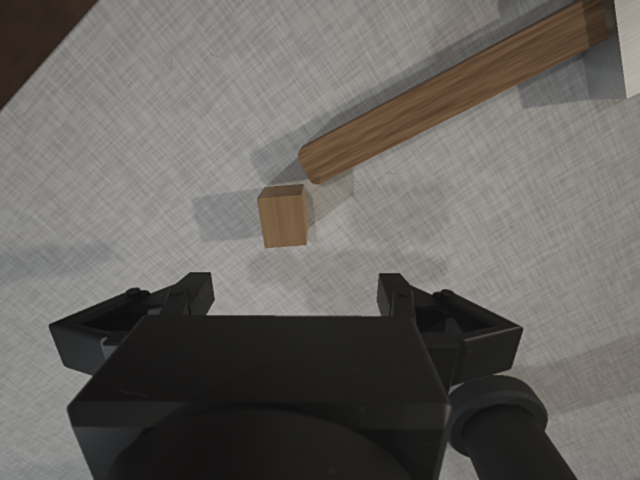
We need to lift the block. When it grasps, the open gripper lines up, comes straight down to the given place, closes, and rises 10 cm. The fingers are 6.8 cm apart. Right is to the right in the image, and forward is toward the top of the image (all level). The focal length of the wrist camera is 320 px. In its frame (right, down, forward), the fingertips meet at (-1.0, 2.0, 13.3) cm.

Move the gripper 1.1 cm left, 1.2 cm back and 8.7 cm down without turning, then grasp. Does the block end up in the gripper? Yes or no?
Yes
